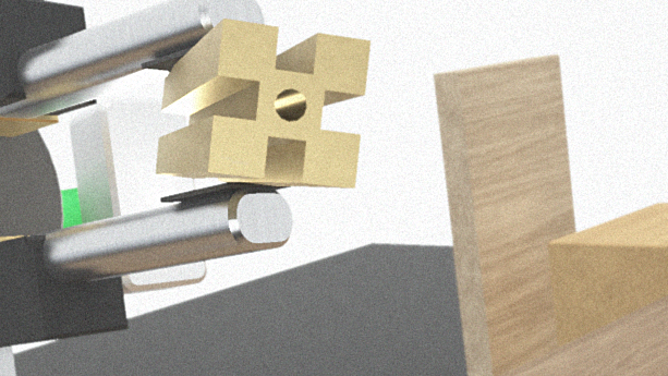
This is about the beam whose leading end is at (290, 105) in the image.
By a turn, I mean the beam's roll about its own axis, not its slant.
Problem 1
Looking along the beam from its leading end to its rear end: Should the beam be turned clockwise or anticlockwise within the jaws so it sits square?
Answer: anticlockwise
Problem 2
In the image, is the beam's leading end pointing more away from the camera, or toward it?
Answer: toward
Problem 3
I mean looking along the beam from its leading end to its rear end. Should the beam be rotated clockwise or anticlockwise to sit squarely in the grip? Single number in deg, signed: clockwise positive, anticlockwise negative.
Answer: -13
